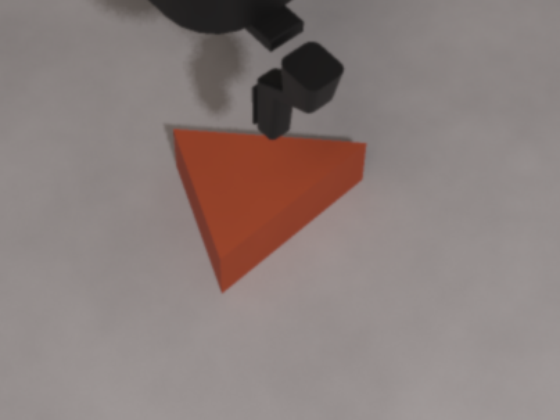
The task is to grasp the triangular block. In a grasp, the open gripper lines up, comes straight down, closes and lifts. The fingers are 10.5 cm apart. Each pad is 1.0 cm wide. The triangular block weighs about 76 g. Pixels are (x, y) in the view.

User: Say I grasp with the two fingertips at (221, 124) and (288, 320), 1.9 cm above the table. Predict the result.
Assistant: It's held firmly, and lifts cleanly.
